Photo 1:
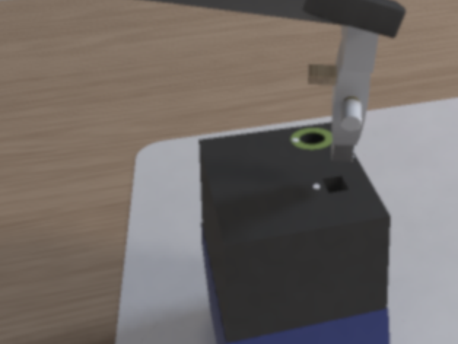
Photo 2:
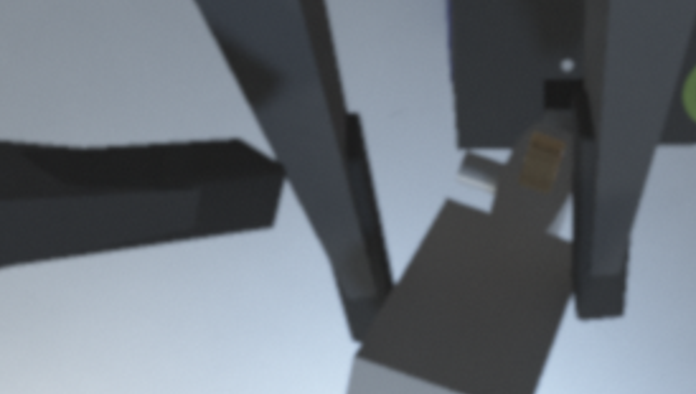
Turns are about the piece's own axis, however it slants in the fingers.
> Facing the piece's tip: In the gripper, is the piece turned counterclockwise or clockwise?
counterclockwise

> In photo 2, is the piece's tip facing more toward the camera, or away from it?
away

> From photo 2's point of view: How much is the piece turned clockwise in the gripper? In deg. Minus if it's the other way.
18
